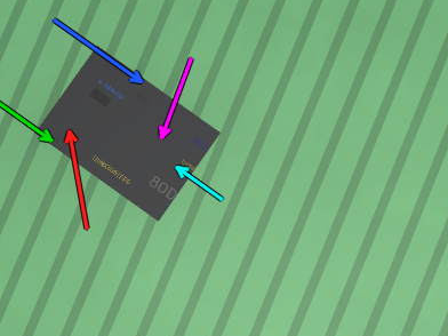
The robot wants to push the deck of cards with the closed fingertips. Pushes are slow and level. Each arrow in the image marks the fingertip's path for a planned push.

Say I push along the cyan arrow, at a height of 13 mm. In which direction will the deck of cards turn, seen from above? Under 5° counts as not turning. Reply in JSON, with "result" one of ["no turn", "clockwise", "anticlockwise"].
{"result": "no turn"}
